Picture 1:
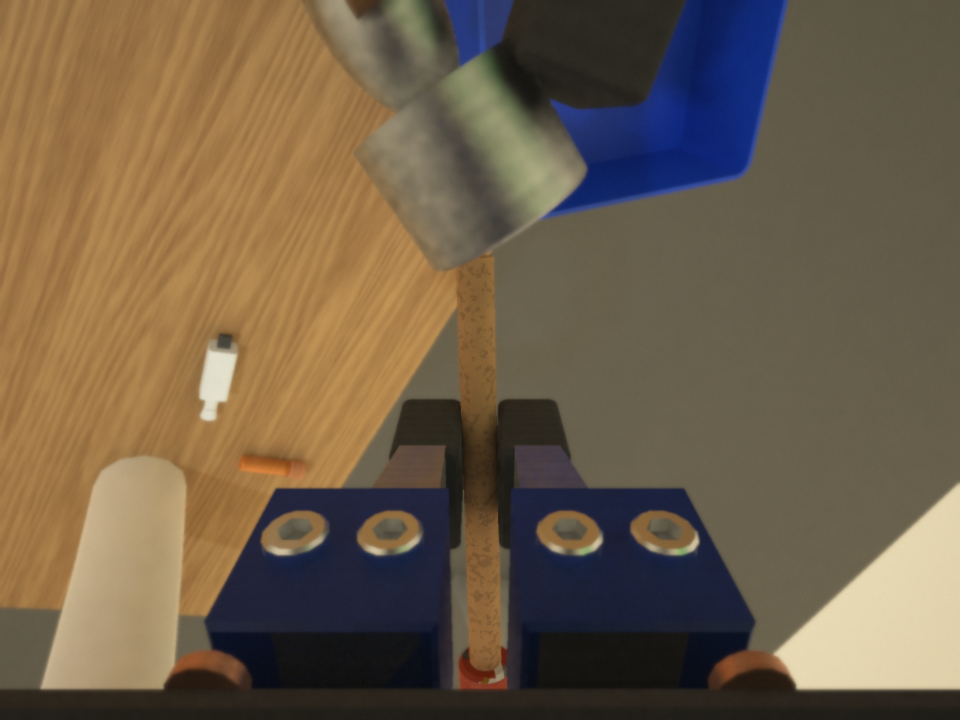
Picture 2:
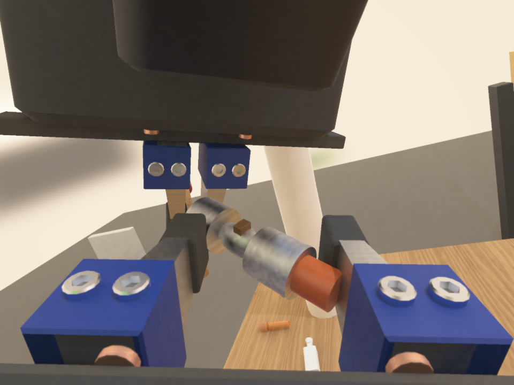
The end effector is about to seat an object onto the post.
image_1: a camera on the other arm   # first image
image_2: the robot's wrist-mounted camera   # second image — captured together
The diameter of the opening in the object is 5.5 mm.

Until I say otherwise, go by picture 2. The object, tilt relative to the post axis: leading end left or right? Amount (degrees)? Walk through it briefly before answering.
Leading end at x=200, y=218
30 mm back along its center line: x=276, y=259
If it were straight, that would be at x=219, y=290
The difference has a component of 64.4 px right
At about 3.99 px/mm, that's 64.4 / 3.99 = 16.1 mm
Its tail end leans asin(16.1 / 30) = 32° that way, so its leading end points left
Final answer: 32° left
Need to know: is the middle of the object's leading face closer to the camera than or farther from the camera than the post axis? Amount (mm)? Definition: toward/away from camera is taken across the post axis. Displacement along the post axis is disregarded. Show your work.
Picture 2: leading end at x=200, y=218, post at x=202, y=273
Picture 1: leading end at x=508, y=220, post at x=474, y=256
Let g be the gap along the axis, d the offset away from picture 2's camera, and s the offset to the right in picture 2
s ≈ 3.7 mm
In picture 2 it looks -16.7 mm out along the axis: 0.72 g + 0.7 d - 0.01 s = -16.7
In picture 1 it looks 2.8 mm out along the axis: 1.0 g + 0.08 d - 0.02 s = 2.8
Solving: g = 5.2 mm, d = -29.2 mm
Final answer: 29.2 mm closer
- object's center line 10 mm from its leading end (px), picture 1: x=438, y=106
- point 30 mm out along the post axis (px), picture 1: x=467, y=1
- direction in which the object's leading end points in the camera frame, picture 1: [0.55, 0.77, 0.32]
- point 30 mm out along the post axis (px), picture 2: x=217, y=345
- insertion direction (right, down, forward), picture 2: [-0.30, -0.50, 0.81]
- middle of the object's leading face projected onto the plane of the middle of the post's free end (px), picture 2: x=198, y=209
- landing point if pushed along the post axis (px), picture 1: x=509, y=285
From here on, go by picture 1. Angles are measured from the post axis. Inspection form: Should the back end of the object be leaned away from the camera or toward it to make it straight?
The back end should be leaned 8° away from the camera.
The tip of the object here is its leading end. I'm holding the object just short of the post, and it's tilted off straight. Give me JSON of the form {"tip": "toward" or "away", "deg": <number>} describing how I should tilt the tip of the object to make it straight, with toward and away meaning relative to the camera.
{"tip": "toward", "deg": 8}
